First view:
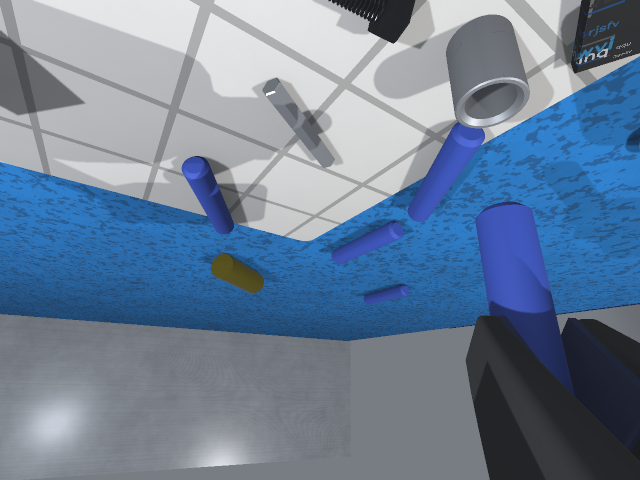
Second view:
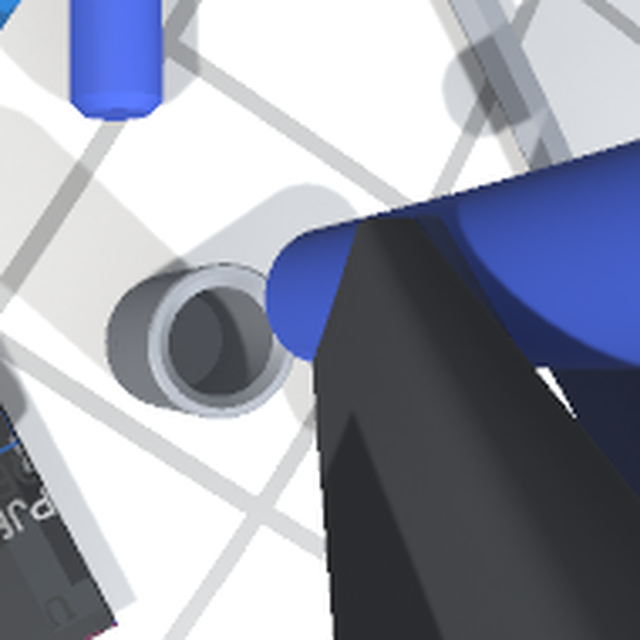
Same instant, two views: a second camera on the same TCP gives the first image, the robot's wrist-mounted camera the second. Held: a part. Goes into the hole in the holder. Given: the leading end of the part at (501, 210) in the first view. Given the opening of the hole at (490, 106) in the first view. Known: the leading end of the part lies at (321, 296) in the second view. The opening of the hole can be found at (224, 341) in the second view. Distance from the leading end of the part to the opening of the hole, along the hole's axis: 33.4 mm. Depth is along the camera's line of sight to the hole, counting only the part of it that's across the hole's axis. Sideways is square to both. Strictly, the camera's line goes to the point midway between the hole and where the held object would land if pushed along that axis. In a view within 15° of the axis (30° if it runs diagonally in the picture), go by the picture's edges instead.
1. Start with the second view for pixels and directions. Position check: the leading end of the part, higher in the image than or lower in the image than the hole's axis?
higher

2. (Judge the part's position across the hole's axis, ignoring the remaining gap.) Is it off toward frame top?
Yes

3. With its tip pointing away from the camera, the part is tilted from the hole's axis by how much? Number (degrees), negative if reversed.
0
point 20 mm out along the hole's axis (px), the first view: (502, 160)
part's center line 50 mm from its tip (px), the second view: (594, 262)
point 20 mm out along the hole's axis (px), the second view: (277, 341)
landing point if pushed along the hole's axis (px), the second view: (224, 305)
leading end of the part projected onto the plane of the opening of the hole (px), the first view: (484, 117)
